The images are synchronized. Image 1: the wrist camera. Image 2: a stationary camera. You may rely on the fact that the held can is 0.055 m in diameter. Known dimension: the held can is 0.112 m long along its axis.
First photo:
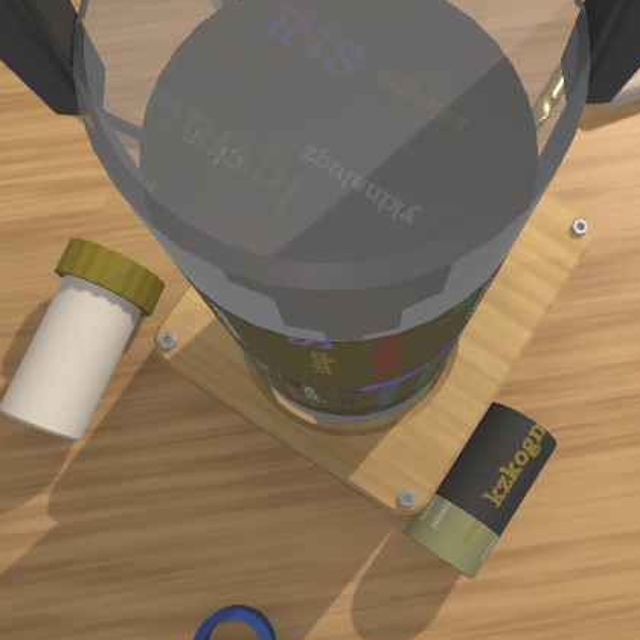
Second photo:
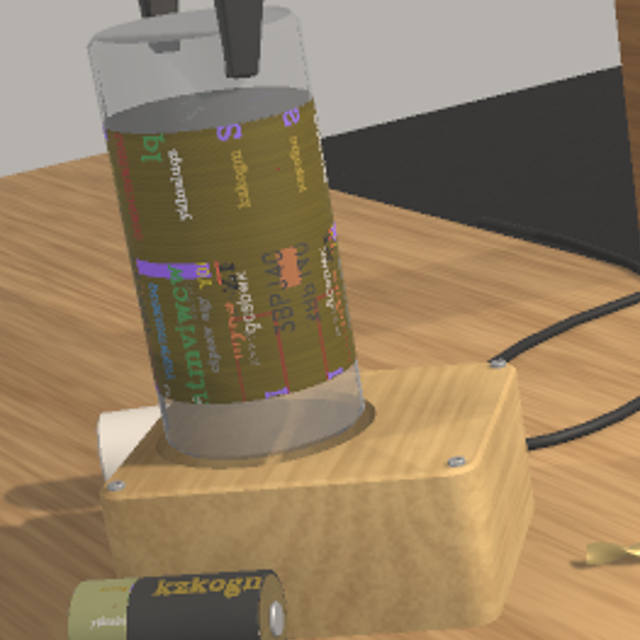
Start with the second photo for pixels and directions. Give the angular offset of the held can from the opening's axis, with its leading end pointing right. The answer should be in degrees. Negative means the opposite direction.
0.1
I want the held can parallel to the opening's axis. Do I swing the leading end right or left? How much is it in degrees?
0.1 degrees left
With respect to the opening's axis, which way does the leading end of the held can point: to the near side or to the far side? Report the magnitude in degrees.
0.4 degrees to the near side
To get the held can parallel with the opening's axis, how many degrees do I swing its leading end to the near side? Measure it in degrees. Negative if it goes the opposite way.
-0.4
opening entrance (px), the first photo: (350, 327)
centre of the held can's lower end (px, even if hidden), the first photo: (350, 325)
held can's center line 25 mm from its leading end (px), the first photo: (348, 297)
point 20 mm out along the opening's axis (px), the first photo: (349, 305)
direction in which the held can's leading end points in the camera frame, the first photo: [0.00, 0.15, 0.99]
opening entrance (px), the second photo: (266, 427)
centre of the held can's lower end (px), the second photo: (267, 426)
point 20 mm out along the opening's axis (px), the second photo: (254, 360)
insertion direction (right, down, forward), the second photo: [0.09, 0.93, 0.36]
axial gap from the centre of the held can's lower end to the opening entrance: 0.3 mm
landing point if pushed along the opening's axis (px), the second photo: (267, 427)
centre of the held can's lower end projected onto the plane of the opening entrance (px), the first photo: (350, 326)
